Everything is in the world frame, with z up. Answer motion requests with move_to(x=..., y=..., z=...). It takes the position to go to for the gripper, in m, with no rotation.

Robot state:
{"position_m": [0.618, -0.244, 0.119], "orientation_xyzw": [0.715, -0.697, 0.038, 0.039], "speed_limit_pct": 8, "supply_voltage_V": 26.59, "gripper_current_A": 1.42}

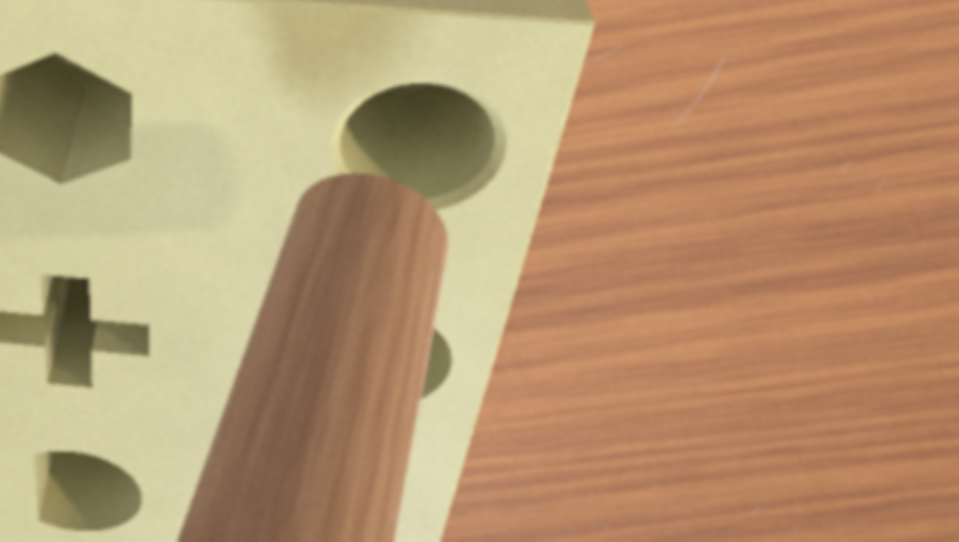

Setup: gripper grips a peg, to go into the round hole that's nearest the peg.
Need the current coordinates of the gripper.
[0.618, -0.244, 0.119]
